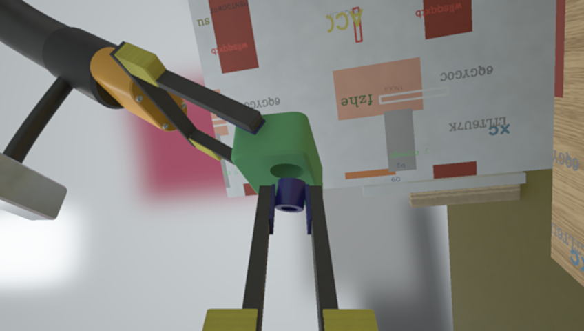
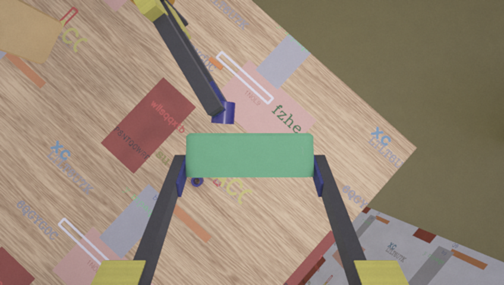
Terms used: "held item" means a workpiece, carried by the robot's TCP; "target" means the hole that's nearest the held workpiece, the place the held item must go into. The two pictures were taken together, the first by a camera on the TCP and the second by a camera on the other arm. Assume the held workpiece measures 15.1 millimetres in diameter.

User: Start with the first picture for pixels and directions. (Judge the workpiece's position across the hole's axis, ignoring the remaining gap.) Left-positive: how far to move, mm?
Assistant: 3 mm
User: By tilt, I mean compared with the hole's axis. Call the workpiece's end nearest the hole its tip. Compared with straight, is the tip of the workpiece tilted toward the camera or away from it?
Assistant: The tip is tilted 5° toward the camera.
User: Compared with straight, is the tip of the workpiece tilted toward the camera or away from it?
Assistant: The tip is tilted 5° toward the camera.
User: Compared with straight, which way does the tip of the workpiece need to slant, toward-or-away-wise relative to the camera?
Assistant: Away from the camera
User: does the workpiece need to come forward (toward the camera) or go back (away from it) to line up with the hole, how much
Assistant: back, 2 mm
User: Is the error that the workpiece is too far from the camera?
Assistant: No
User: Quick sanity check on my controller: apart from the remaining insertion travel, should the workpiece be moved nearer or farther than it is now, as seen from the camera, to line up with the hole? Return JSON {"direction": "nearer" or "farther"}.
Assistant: {"direction": "farther"}
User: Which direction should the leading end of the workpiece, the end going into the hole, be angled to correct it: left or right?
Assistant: left
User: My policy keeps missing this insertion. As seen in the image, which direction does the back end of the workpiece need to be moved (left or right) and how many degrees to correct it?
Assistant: Right, 4 degrees
